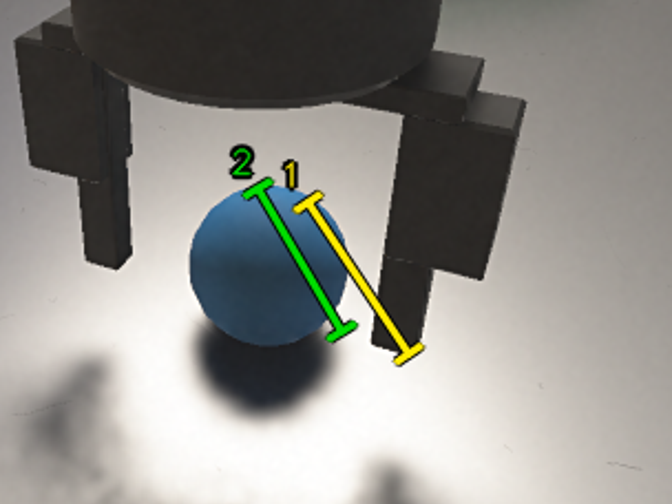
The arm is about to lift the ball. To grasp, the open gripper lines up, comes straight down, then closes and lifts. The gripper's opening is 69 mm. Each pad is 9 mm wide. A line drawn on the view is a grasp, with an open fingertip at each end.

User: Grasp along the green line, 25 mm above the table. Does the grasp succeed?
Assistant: Yes.
